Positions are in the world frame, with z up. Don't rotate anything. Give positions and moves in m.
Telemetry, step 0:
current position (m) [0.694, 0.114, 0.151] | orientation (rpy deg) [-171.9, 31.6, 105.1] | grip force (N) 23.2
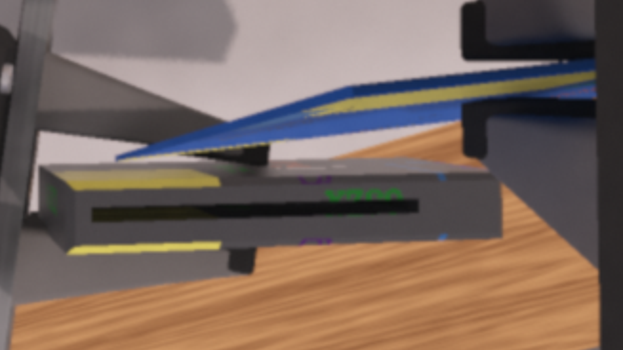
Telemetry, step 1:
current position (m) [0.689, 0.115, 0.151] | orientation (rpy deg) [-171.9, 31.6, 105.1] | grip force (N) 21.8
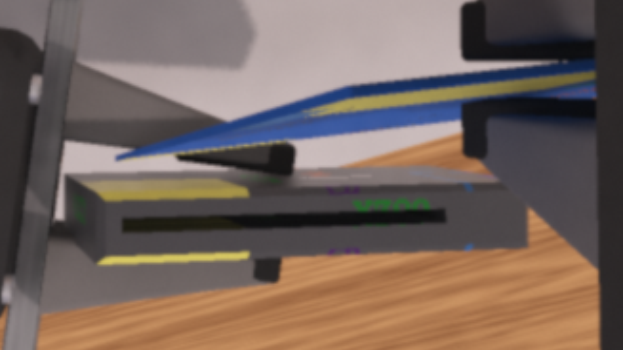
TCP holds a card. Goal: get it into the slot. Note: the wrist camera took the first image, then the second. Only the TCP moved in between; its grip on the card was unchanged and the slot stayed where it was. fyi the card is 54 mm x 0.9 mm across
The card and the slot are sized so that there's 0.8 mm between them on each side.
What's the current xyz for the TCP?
[0.689, 0.115, 0.151]
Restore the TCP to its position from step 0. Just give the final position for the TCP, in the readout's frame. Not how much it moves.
[0.694, 0.114, 0.151]
